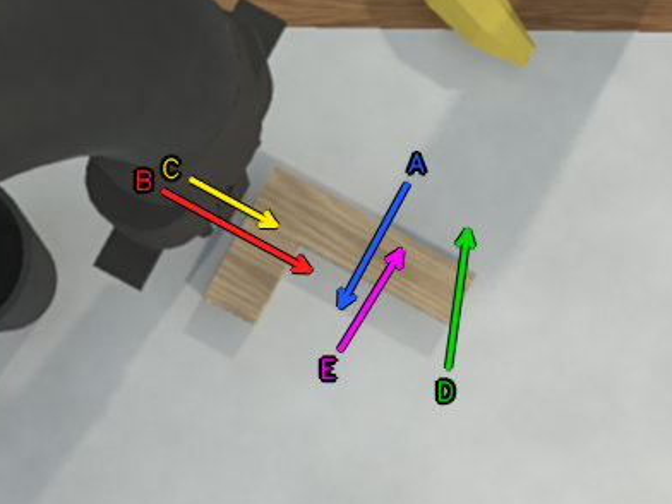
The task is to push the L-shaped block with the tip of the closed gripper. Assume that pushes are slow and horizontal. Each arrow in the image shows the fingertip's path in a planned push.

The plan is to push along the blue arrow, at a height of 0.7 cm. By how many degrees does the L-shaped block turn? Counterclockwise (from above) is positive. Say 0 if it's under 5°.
-30
